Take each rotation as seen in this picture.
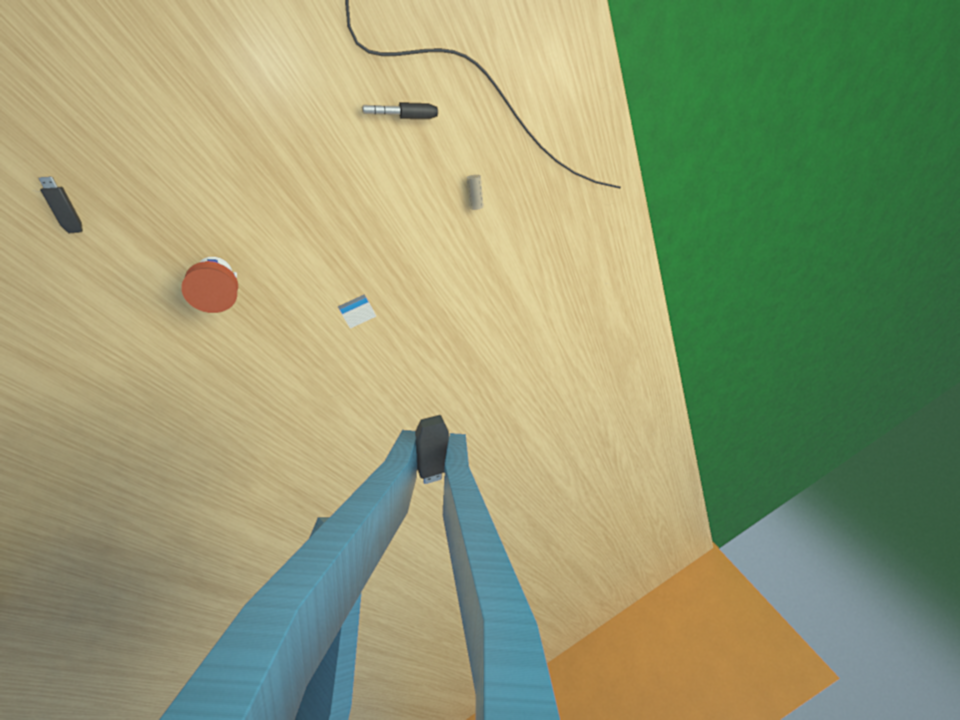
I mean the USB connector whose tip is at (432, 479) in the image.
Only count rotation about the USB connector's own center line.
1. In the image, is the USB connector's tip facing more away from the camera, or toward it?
away
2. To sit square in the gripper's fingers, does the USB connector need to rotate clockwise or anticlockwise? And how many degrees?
clockwise, 24°
